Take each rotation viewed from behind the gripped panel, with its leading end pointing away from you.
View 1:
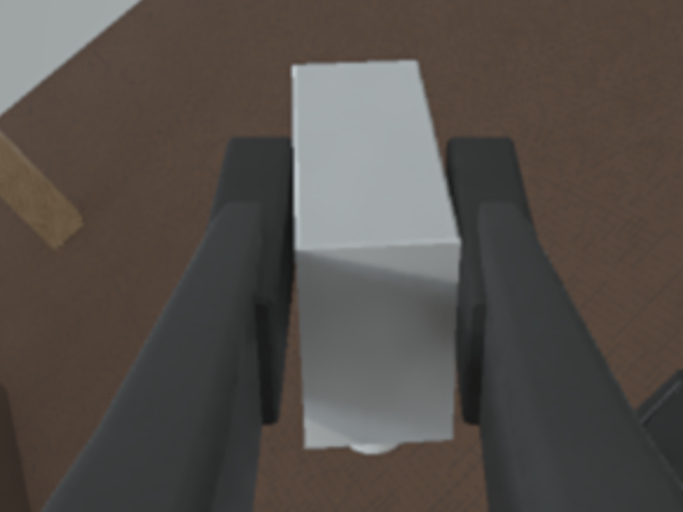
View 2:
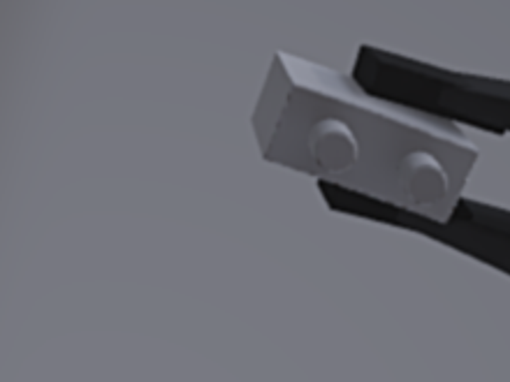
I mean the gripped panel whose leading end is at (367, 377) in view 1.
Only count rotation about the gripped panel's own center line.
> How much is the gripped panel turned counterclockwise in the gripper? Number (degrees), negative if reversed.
+4
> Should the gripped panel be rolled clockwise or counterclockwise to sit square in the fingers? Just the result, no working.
clockwise
